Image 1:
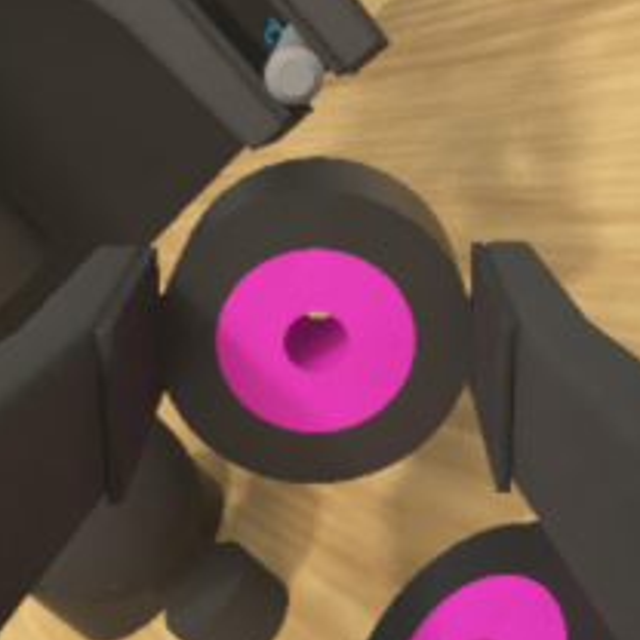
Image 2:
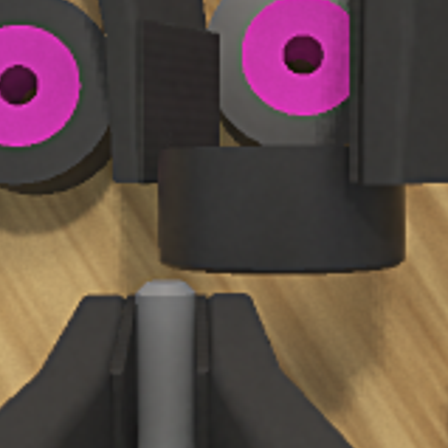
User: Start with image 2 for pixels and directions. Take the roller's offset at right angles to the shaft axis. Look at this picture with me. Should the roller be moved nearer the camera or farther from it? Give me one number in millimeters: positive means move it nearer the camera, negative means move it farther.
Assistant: +26.4 mm
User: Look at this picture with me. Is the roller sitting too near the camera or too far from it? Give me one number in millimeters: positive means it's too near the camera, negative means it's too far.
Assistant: -26.4 mm
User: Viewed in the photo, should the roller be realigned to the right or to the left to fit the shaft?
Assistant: Left
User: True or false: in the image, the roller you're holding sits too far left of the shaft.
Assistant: False
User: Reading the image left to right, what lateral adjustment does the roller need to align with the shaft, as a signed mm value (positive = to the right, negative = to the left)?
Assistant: -17.6 mm
